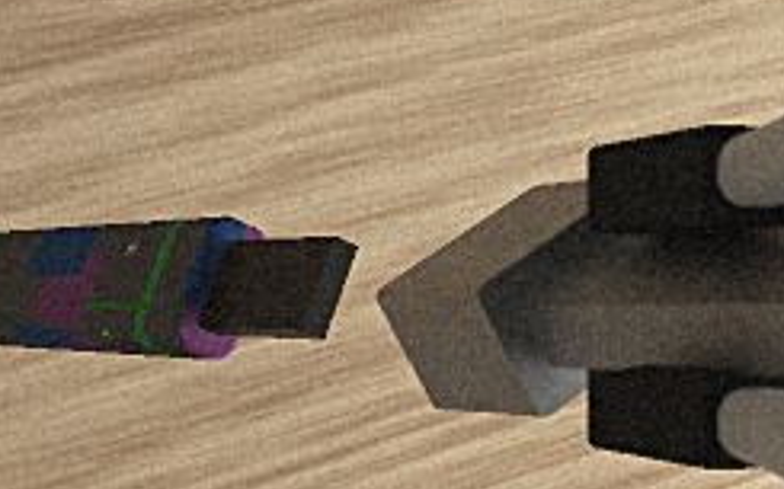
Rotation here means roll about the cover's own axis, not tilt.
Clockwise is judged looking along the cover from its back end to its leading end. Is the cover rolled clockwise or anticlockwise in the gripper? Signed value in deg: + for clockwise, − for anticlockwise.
-30.6
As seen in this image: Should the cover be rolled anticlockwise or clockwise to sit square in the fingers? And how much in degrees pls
Clockwise, 30.6°
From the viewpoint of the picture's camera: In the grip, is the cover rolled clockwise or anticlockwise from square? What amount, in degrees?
Anticlockwise, 30.6°
